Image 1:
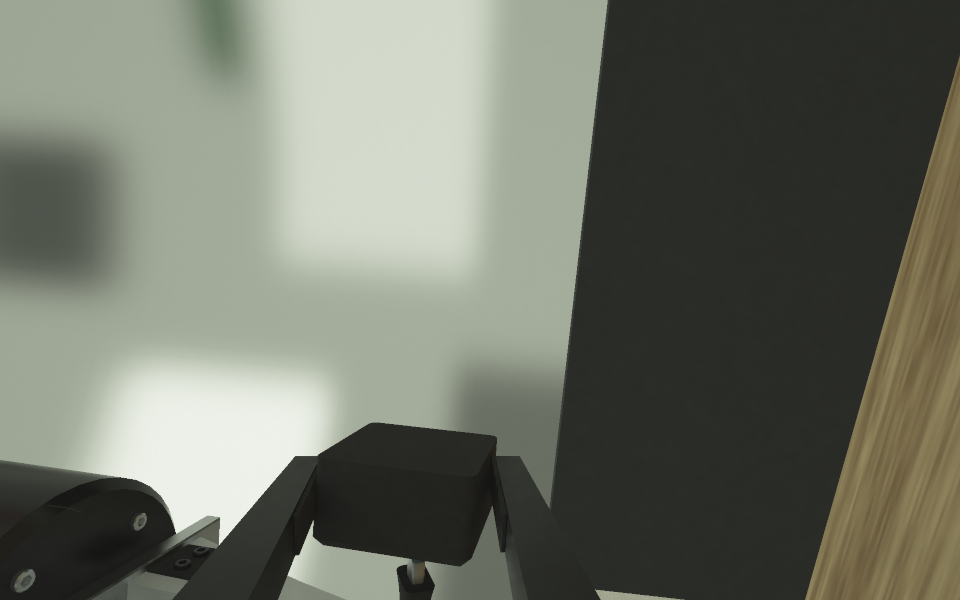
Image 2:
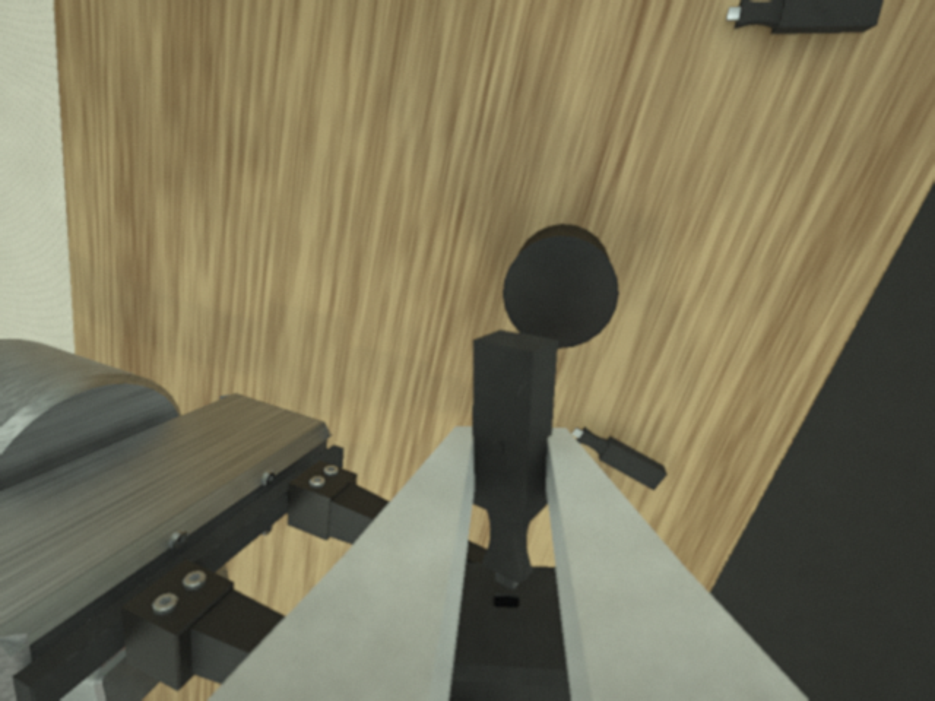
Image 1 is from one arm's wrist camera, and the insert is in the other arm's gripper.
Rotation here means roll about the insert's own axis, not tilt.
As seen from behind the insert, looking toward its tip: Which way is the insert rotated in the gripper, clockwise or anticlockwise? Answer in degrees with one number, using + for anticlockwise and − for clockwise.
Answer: -32
